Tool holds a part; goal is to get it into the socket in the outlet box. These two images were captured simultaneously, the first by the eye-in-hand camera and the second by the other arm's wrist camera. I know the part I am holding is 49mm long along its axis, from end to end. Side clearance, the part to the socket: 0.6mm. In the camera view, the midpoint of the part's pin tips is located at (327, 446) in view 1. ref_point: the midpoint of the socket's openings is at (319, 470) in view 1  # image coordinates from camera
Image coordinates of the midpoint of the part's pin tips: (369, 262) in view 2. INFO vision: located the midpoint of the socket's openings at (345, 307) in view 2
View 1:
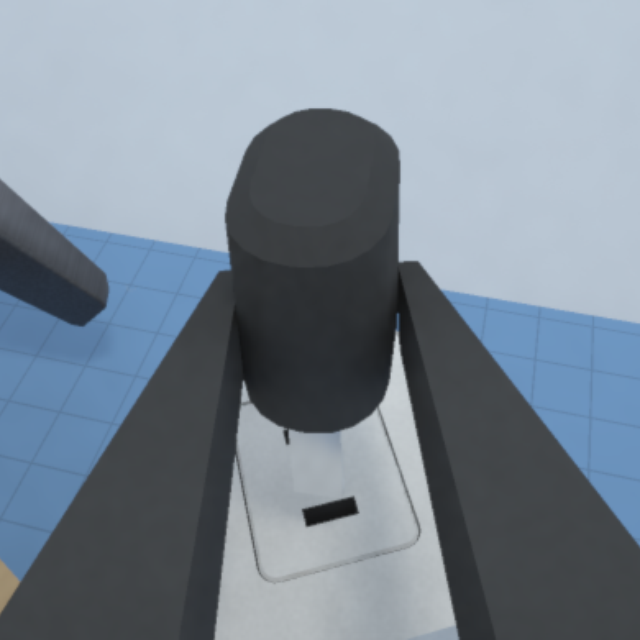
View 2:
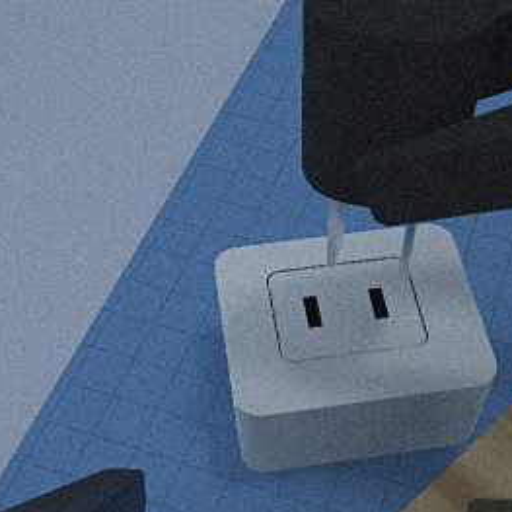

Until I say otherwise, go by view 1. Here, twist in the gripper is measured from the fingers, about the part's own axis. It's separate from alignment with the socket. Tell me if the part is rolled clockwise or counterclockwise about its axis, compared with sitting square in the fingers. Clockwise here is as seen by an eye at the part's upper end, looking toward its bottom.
clockwise
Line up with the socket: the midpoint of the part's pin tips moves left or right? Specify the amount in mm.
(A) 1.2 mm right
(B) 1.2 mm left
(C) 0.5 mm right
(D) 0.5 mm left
B
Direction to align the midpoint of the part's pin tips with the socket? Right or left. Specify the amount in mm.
left, 1.2 mm
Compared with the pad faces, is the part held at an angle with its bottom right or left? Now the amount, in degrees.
0°
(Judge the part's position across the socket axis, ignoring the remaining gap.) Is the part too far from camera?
No
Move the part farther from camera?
Yes
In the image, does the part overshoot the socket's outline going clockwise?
Yes.
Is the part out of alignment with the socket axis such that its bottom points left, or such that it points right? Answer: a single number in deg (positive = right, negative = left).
0
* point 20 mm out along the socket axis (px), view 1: (314, 380)
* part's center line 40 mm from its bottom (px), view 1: (317, 227)
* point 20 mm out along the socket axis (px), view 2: (352, 228)
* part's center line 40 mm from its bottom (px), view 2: (394, 46)
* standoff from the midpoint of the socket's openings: 10.9 mm
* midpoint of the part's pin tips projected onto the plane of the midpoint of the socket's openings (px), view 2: (364, 302)
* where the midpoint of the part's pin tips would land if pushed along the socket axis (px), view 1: (329, 493)
